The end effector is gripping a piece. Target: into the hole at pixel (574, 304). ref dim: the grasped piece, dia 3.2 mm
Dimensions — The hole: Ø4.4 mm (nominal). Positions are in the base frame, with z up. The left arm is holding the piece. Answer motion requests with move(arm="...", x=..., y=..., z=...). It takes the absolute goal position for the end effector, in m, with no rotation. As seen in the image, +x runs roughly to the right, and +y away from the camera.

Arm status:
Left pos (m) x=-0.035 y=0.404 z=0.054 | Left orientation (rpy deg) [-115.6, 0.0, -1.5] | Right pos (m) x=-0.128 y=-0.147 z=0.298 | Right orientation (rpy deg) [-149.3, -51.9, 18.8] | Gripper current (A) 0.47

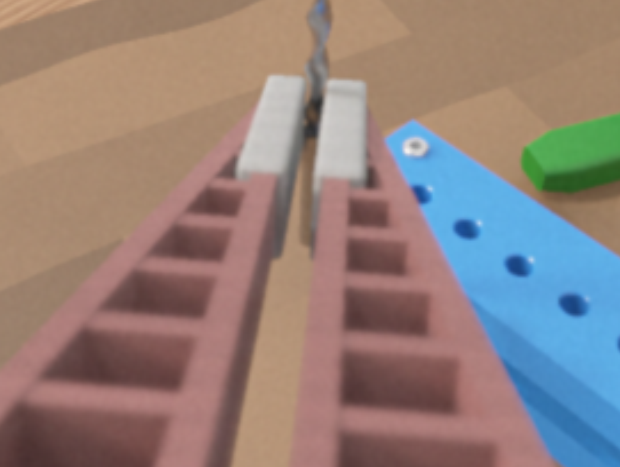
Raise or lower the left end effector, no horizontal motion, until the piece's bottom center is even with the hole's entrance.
move(arm="left", x=-0.035, y=0.404, z=0.044)

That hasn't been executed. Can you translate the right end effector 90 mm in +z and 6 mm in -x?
move(arm="right", x=-0.134, y=-0.147, z=0.388)
